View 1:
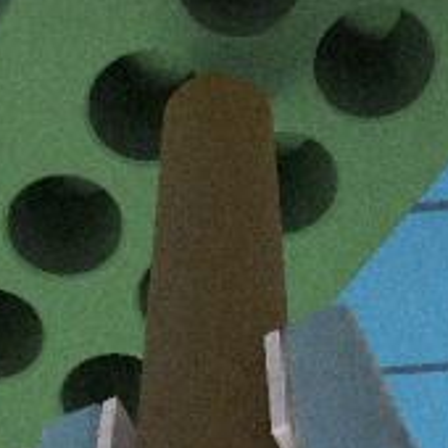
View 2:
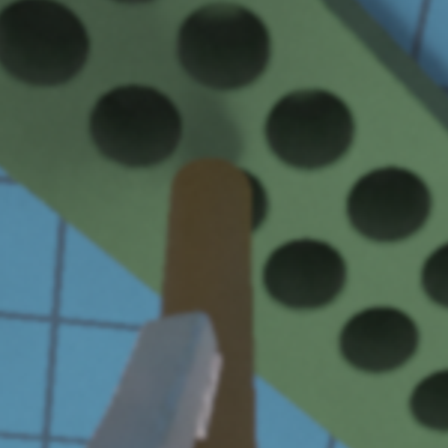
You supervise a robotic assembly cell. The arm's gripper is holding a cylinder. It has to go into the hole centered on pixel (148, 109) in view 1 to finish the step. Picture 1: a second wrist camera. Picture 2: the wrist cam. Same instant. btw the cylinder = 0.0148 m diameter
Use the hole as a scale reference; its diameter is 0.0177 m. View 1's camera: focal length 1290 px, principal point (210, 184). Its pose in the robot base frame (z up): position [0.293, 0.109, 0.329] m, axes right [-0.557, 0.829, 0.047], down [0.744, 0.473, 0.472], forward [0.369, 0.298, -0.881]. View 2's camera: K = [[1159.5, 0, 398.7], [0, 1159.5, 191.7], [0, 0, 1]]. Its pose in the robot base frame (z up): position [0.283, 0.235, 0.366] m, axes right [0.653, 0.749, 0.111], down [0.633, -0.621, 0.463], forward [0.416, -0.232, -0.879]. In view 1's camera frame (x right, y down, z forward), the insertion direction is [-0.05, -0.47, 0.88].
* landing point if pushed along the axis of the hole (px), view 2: (212, 160)
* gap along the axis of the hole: 13.6 mm
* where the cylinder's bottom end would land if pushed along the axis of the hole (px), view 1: (213, 82)
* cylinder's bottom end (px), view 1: (218, 122)
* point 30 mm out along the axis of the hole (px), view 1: (149, 210)
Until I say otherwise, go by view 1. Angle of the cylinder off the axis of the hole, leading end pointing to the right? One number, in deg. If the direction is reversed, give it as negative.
3
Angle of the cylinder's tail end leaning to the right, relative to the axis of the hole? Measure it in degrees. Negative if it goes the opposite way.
-3
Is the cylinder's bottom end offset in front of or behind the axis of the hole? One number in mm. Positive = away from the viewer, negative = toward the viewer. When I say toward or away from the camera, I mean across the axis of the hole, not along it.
-3.7
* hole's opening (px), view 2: (224, 205)
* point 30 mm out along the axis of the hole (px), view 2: (220, 284)
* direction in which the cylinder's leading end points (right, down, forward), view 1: [0.01, -0.50, 0.87]
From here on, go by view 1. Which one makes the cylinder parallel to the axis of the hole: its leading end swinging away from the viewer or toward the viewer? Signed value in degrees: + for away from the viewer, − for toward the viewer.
1
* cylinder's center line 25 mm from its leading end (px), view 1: (217, 218)
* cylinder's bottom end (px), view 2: (210, 192)
